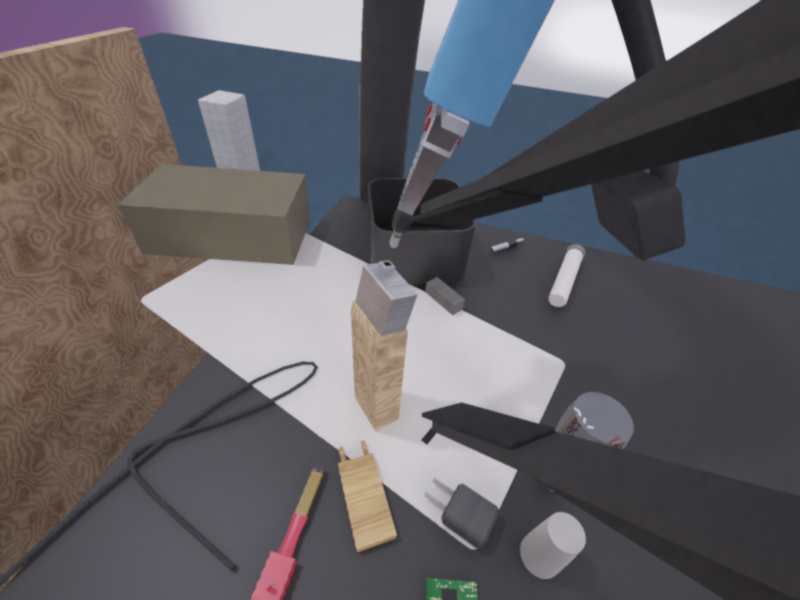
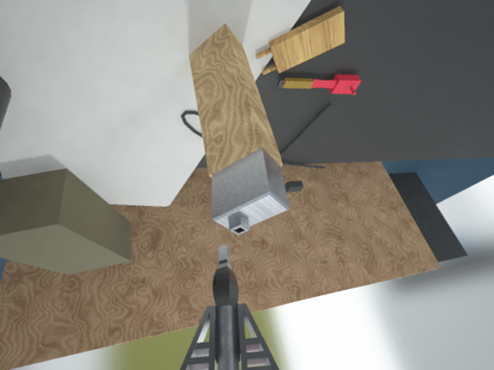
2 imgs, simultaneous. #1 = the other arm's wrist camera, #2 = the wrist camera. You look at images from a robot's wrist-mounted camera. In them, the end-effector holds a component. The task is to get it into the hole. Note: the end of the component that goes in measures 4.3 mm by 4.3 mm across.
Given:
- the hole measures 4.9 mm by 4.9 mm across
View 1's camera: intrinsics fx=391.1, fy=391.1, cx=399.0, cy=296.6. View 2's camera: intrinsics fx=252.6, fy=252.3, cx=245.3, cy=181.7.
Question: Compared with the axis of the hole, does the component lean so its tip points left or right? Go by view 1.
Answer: Left

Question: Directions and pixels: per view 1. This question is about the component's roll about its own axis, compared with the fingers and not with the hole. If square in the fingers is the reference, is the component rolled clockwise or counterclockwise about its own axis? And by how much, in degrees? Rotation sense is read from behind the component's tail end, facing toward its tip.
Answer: Unclear from this view: probably between 14° counterclockwise and 50° counterclockwise. A closer look or another angle would help.

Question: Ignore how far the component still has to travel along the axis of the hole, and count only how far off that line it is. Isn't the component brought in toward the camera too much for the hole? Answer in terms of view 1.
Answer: No

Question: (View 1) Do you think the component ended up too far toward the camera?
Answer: No

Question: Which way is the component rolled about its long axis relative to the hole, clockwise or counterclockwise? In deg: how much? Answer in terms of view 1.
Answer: Can't tell exactly from this view: somewhere between 21° clockwise and 15° counterclockwise. A closer look or another angle would help.
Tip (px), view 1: (392, 246)
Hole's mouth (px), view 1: (387, 263)
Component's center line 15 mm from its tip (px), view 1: (399, 226)
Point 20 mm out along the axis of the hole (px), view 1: (394, 237)
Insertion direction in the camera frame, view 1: [-0.24, 0.78, 0.58]
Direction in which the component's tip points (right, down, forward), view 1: [-0.32, 0.75, 0.58]
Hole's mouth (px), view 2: (239, 230)
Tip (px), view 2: (224, 247)
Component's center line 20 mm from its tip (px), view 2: (225, 286)
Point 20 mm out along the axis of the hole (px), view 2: (242, 267)
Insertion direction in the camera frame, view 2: [-0.08, -0.77, 0.63]
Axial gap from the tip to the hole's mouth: 9.1 mm
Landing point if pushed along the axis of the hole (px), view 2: (223, 230)
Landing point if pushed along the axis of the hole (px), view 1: (389, 257)
